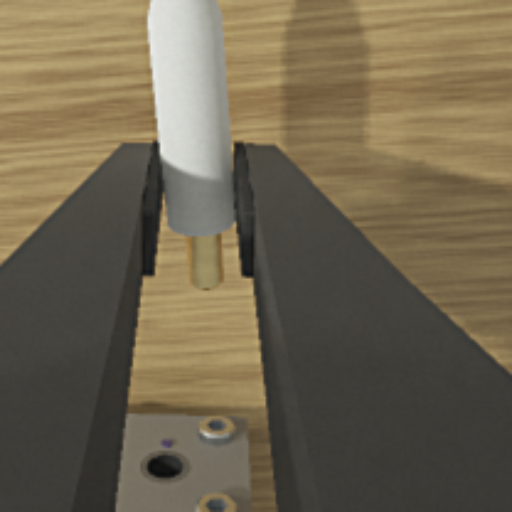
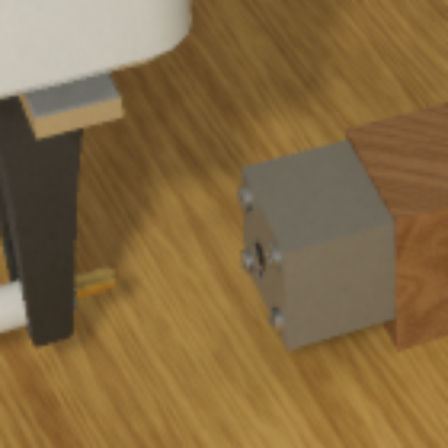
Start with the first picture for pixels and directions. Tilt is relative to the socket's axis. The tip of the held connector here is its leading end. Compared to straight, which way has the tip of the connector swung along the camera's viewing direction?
Away from the camera
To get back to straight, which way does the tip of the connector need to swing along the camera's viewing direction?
Toward the camera
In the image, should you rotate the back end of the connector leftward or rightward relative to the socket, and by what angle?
Rightward, 5°
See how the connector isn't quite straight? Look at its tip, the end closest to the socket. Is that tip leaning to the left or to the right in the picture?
Right
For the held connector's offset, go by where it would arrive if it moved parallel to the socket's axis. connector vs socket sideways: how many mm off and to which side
6.7 mm, right
